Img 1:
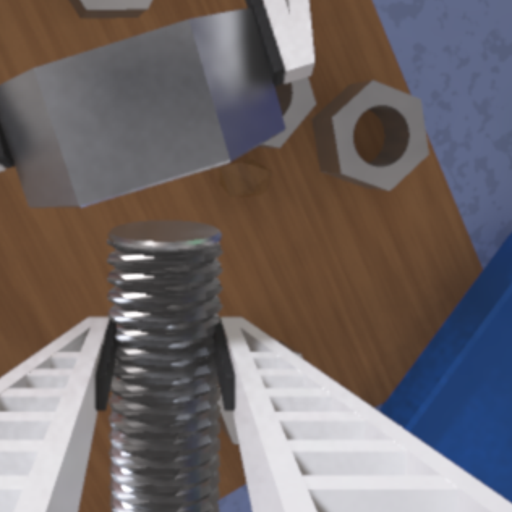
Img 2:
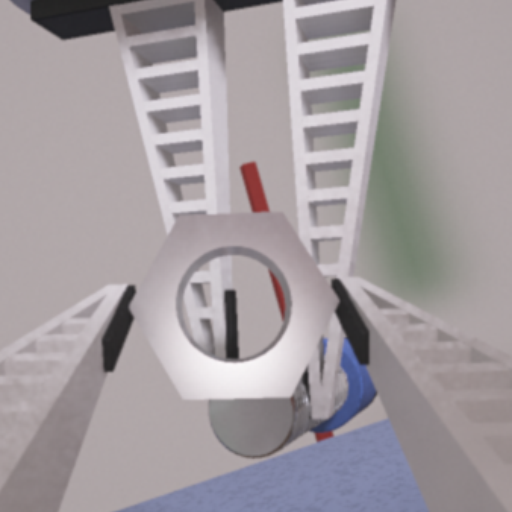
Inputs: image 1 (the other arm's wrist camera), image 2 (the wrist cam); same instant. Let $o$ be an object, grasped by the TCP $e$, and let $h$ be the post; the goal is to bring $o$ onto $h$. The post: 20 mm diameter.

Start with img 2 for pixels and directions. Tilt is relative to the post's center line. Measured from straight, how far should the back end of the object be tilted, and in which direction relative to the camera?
17°, away from the camera

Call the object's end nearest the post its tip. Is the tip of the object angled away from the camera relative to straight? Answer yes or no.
yes

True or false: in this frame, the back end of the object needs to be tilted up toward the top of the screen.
True

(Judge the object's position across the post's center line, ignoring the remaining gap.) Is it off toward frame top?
Yes

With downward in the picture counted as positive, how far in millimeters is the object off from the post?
-21 mm
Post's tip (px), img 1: (164, 230)
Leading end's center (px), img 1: (156, 170)
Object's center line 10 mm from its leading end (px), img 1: (134, 99)
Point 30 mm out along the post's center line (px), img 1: (164, 47)
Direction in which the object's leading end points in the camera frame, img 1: [0.29, 0.94, 0.17]
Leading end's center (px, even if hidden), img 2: (233, 306)
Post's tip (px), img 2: (250, 411)
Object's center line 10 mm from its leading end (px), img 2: (233, 305)
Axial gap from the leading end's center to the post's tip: 13 mm
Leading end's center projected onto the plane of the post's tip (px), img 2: (251, 308)
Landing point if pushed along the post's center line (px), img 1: (156, 261)

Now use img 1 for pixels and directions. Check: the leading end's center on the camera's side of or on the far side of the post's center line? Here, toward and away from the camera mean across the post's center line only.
Camera's side

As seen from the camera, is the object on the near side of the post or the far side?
near
